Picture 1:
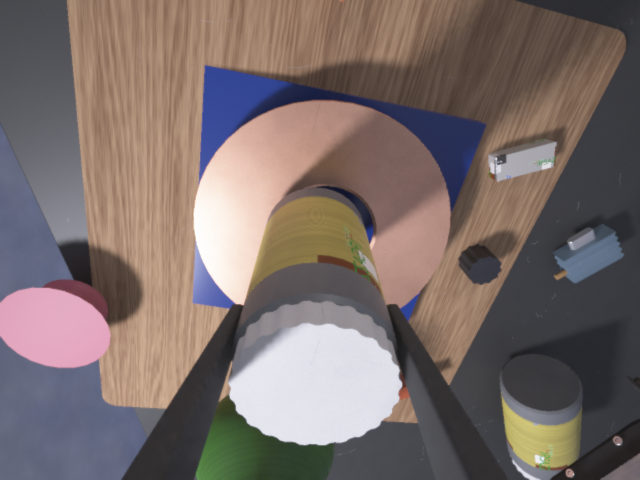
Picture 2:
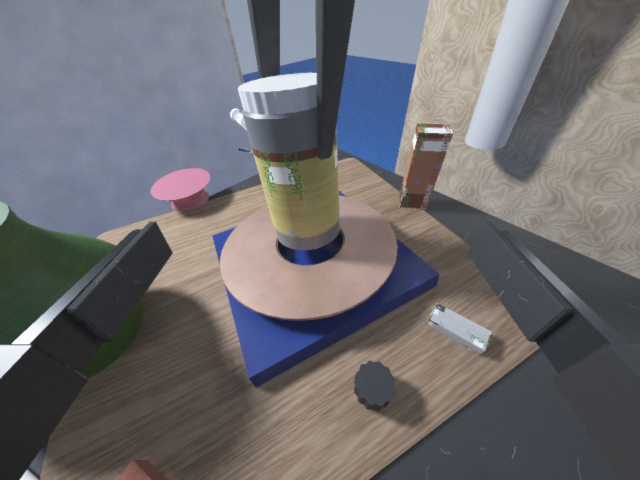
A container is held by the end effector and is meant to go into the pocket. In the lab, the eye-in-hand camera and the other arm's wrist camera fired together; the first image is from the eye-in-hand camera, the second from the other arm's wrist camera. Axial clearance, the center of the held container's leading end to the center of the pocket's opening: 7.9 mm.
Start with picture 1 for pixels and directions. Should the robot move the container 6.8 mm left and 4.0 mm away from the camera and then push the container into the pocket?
Not yet. That move goes the wrong way. Shift the container 6.8 mm right and 4.0 mm away from the camera. Then guide it straight in.
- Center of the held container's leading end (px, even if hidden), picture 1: (314, 233)
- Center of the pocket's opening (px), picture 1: (324, 233)
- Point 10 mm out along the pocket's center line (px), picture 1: (325, 239)
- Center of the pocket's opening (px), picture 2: (310, 239)
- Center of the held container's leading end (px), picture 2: (308, 229)
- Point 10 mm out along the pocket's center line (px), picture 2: (309, 232)
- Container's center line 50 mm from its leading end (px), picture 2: (301, 185)
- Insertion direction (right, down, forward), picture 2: [0.09, 0.74, 0.67]
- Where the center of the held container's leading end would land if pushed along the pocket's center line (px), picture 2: (309, 234)
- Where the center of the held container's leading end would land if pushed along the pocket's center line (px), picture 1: (314, 228)
